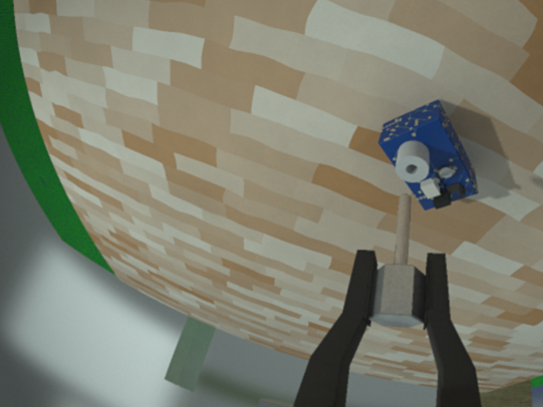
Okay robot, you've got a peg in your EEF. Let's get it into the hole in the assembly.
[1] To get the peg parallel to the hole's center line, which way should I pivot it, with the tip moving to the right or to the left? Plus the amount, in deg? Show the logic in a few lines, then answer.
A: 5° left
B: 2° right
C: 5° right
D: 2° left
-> Tip at (405, 194)
50 mm back along its center line: (397, 299)
If it were straight, that would be at (394, 290)
The difference has a component of 4.2 px to the right
At about 2.75 px/mm, that's 4.2 / 2.75 = 1.5 mm
Its back end leans asin(1.5 / 50) = 2° that way, so its tip points to the left
Answer: B

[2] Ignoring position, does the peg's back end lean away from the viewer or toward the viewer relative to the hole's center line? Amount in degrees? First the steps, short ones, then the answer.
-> Tip at (405, 194)
50 mm back along its center line: (397, 299)
If it were straight, that would be at (394, 290)
The difference has a component of 10.0 px away from the viewer
At about 1.29 px/mm, that's 10.0 / 1.29 = 7.8 mm
Its back end leans asin(7.8 / 50) = 9° that way, so its tip points toward the viewer
Answer: 9° away

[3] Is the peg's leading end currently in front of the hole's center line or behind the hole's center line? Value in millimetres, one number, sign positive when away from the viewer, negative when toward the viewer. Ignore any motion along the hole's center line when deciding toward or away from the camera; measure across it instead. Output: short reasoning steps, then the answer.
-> Tip at (405, 194), hole at (412, 169)
Gap along the axis ≈ 20.3 mm
Pushed straight in, it lands at (408, 168)
Its miss has a component of 1.1 px toward the viewer
Scale that way ≈ 1.55 px/mm
Offset = 1.1 / 1.55 = 0.7 mm
Answer: -0.7

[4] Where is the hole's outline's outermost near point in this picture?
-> (412, 164)

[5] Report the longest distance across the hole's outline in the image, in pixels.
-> 12

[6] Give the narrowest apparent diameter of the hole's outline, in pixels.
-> 9

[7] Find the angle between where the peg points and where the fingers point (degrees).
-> 0

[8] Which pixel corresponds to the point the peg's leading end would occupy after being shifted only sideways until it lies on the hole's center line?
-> (409, 196)
